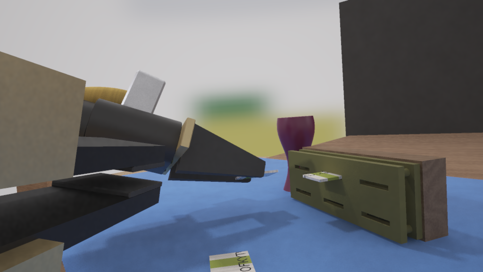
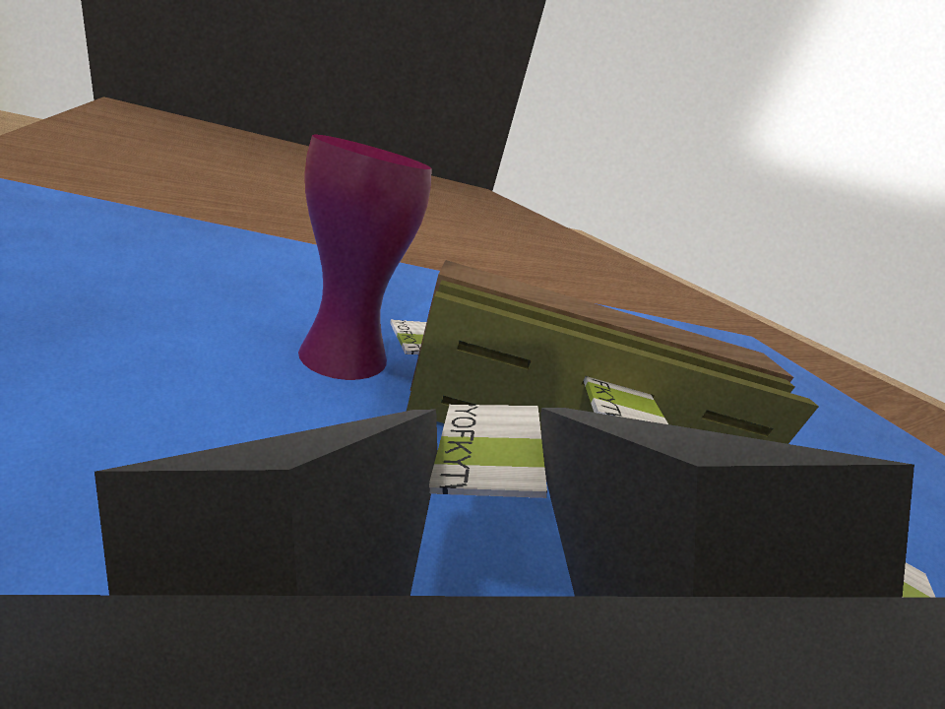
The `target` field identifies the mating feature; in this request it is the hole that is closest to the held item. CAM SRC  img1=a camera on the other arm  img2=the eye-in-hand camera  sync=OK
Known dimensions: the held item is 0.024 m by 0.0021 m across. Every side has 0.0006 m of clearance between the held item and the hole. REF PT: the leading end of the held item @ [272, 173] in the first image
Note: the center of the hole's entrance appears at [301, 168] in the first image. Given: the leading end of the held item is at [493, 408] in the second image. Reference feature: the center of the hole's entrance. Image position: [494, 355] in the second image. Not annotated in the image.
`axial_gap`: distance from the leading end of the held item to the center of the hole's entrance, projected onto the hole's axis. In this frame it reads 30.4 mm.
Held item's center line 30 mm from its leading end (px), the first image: [241, 176]
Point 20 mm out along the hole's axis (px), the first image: [282, 170]
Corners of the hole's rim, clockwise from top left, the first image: [294, 164], [309, 168], [309, 171], [294, 168]
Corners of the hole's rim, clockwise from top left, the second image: [459, 340], [531, 361], [528, 369], [456, 349]
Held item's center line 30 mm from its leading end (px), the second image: [487, 485]
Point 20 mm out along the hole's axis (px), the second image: [492, 385]
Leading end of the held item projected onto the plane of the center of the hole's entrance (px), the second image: [495, 357]
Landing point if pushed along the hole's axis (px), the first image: [302, 168]

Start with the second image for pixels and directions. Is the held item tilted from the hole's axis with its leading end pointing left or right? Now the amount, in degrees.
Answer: Right, 1°

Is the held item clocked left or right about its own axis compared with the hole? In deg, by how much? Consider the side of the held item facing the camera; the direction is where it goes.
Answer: Left, 18°

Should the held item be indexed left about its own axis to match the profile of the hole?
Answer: No
